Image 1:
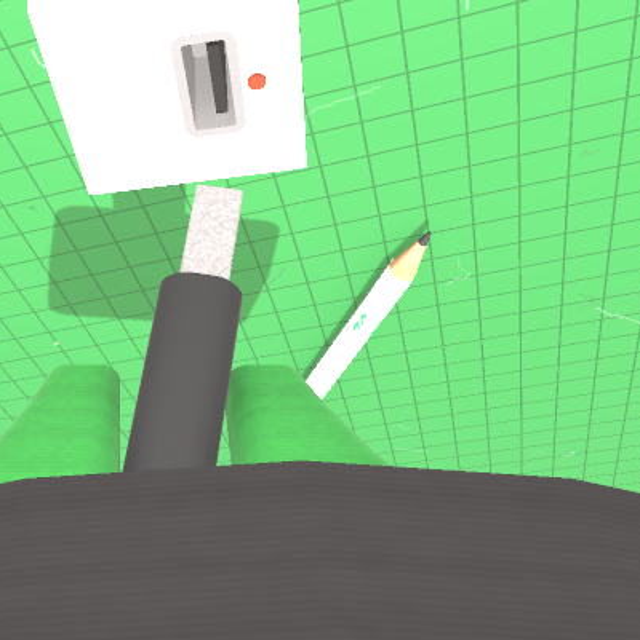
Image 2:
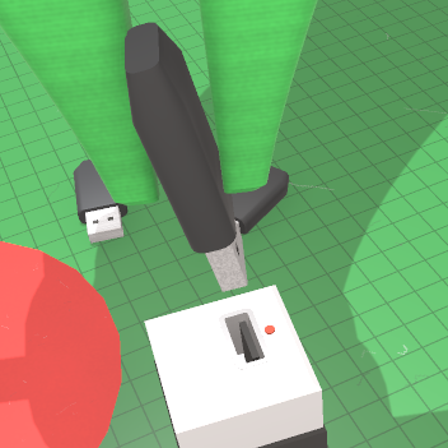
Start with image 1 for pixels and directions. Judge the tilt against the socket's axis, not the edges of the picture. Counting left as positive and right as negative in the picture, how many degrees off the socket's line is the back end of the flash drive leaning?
10°
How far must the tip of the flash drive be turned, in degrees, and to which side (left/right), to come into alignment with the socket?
10 degrees, left
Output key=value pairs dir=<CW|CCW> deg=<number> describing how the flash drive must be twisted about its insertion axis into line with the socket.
dir=CCW deg=11
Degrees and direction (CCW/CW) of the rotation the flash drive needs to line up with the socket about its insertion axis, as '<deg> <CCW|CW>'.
11 CCW
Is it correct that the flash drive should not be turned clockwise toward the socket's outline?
Yes
